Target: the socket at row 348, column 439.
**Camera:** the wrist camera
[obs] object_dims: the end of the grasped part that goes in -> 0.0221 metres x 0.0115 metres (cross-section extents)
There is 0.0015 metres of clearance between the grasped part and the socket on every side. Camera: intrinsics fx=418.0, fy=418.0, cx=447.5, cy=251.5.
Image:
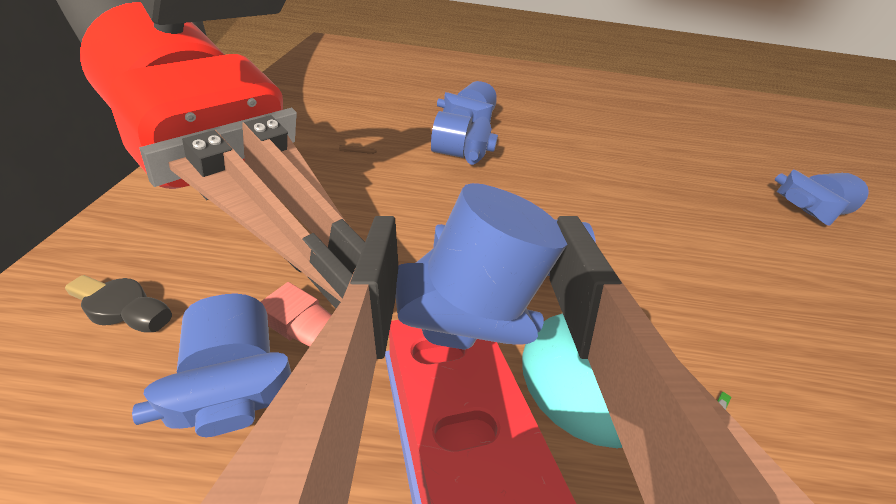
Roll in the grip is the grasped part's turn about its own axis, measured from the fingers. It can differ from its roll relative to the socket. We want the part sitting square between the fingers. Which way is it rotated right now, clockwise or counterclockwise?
Right now it's rotated counterclockwise, by 11°.

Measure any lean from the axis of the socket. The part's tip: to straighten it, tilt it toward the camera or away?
Away, by 5°.

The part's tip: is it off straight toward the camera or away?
Toward, by 5°.

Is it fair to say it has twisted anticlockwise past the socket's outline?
No

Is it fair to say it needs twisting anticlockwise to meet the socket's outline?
Yes

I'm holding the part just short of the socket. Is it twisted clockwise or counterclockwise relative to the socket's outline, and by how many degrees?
Clockwise, 6 degrees.

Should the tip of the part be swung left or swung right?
It should be swung right.

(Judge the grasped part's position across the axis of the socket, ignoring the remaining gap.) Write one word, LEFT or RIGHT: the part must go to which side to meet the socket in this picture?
LEFT

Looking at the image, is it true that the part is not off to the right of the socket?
No

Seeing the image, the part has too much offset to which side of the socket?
The right

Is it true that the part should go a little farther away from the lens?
Yes

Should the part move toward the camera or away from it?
away

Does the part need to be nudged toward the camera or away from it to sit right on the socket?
Away from it
